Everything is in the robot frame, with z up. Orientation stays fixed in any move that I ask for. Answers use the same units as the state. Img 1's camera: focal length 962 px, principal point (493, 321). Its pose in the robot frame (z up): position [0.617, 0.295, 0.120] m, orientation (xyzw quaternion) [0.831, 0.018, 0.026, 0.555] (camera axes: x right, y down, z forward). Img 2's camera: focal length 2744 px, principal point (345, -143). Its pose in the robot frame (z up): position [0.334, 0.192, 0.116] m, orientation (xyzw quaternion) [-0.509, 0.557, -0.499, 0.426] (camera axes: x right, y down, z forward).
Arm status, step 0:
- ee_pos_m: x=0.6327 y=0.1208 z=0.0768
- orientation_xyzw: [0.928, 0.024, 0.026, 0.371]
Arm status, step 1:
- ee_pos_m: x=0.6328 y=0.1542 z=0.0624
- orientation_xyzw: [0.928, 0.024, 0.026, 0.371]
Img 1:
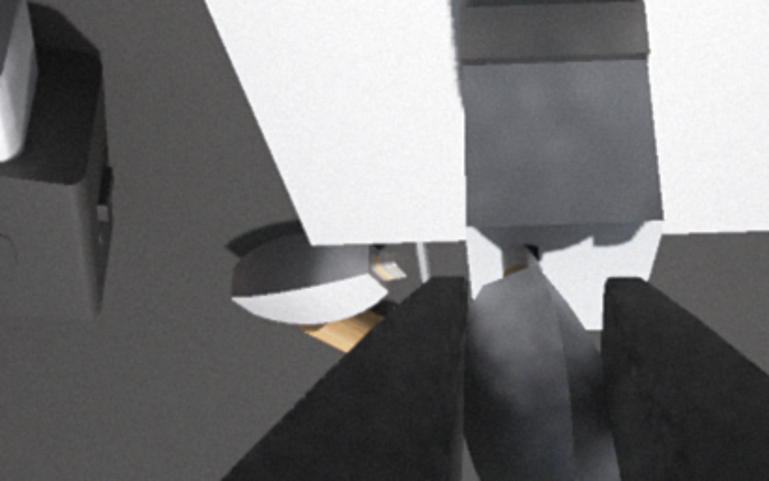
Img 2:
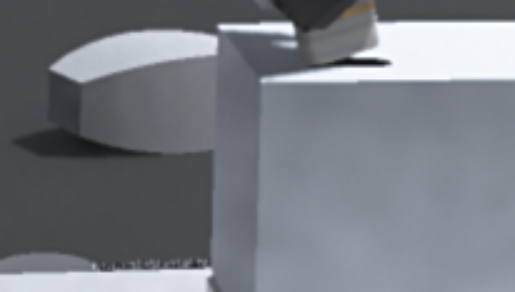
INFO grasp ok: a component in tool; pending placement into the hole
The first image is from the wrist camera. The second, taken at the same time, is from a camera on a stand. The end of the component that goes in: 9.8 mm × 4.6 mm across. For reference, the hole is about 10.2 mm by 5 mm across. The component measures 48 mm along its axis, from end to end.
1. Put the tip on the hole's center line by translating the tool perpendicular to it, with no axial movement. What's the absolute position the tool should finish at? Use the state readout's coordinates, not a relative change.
x=0.6332 y=0.1534 z=0.0624
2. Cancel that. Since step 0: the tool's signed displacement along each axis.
x=0.0001 y=0.0334 z=-0.0144
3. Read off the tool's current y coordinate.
0.1542
